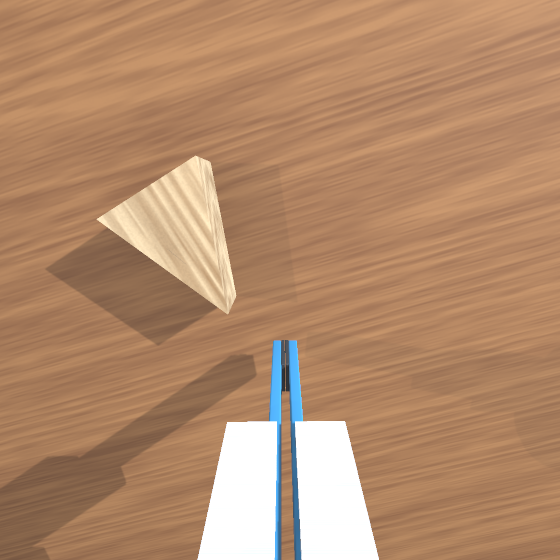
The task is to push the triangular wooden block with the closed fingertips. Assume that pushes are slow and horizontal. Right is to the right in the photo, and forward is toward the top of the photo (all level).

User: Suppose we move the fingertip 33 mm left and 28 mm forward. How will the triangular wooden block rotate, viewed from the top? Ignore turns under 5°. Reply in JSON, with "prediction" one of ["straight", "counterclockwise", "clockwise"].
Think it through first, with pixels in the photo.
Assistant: The push goes from (285, 352) to (203, 288).
In the photo, it goes mostly left.
The center of mass is at (183, 229).
The push's line passes below the center of mass.
Pushing left, below the center of mass, turns it clockwise.
Answer: {"prediction": "clockwise"}

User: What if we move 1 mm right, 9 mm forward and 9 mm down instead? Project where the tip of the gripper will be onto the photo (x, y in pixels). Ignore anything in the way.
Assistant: (287, 324)

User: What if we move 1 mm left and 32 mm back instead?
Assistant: (283, 415)

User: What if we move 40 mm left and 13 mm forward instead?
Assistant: (189, 323)

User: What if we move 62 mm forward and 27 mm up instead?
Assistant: (286, 203)
